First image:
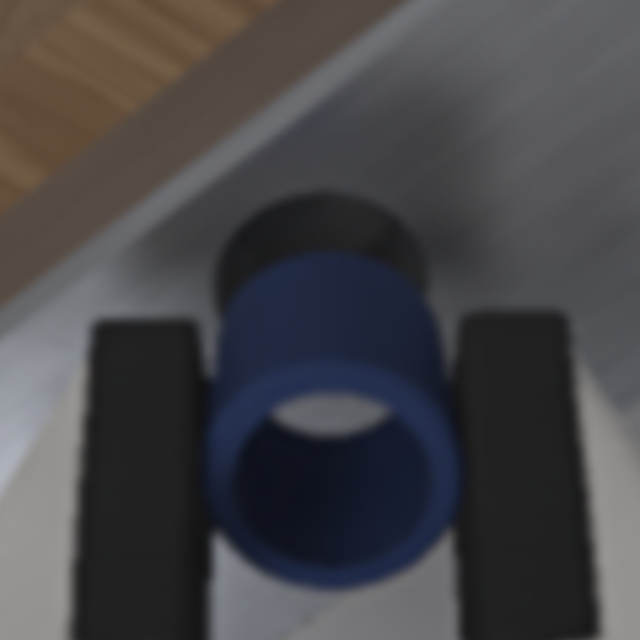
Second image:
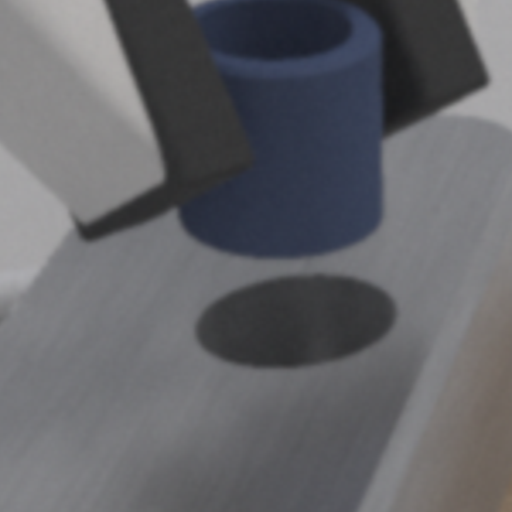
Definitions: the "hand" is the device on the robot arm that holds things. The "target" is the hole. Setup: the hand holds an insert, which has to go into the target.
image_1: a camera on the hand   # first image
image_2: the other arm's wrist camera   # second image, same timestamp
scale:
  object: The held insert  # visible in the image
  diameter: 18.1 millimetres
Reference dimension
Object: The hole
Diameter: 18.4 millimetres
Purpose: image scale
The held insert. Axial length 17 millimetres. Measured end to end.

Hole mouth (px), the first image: (321, 288)
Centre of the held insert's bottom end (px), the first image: (329, 357)
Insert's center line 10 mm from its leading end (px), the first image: (330, 425)
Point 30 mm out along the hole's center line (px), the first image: (347, 516)
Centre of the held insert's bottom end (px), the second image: (281, 212)
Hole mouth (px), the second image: (296, 319)
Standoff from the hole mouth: 10.8 mm
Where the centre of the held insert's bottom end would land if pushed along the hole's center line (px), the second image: (296, 320)
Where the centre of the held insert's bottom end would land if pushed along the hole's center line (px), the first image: (321, 287)
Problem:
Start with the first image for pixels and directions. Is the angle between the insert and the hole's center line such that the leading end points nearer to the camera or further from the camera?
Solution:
Further
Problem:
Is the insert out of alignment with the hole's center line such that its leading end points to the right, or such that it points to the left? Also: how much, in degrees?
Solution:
2.7° right
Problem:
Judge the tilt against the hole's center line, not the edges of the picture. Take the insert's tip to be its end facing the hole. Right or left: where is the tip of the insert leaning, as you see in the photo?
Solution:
right
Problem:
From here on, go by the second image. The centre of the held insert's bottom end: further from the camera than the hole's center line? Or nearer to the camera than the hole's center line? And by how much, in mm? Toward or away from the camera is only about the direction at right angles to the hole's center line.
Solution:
0.1 mm nearer
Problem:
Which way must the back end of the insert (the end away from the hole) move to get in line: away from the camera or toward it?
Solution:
Away from the camera
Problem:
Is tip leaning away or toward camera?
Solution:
away
